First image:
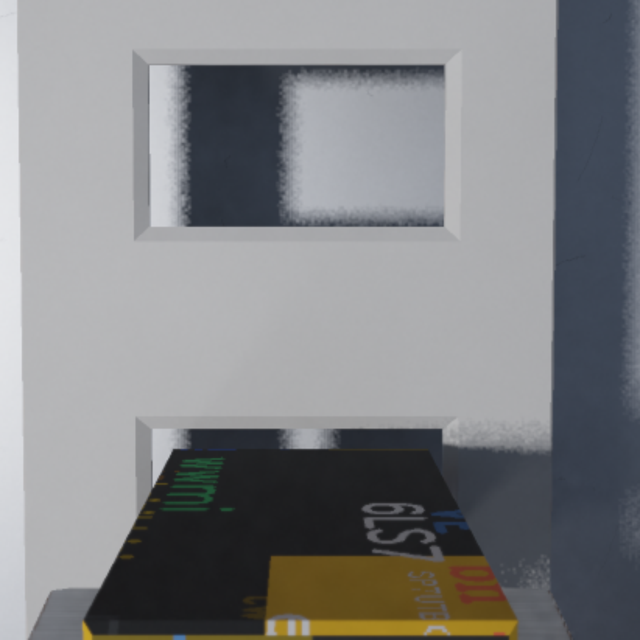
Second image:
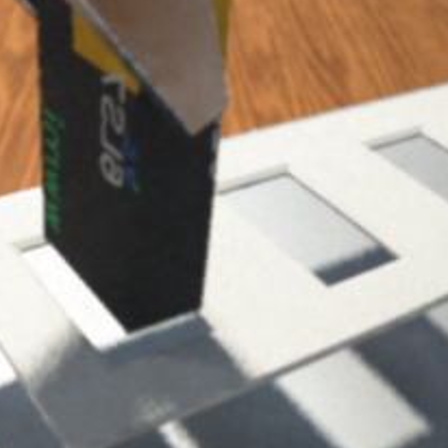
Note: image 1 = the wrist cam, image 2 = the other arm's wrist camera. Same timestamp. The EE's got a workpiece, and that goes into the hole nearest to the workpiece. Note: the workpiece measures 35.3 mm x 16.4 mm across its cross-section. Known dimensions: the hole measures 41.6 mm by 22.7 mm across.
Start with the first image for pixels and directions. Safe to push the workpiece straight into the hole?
Yes. It's lined up and straight, so guide it straight in.
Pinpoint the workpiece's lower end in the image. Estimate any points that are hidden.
[300, 505]
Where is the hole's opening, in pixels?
[297, 509]
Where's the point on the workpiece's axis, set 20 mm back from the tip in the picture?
[300, 549]
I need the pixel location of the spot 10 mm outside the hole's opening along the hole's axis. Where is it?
[296, 529]
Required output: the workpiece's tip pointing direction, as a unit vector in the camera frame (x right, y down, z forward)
[0.00, -0.05, 1.00]
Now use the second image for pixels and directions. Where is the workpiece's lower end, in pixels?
[118, 274]
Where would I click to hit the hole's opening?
[112, 283]
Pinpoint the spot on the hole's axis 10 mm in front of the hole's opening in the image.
[113, 242]
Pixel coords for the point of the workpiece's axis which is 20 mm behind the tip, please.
[121, 189]
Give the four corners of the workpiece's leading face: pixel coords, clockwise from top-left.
[48, 241], [109, 224], [195, 311], [129, 334]
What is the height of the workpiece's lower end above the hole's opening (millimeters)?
2.1
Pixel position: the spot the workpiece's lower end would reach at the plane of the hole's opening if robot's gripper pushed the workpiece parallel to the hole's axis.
[118, 283]
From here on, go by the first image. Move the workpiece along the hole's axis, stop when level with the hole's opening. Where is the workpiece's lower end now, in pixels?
[300, 501]
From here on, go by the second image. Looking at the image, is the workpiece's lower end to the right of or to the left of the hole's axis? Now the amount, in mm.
1.2 mm right
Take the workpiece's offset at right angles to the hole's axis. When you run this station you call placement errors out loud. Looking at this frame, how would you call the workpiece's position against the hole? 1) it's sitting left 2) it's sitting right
2
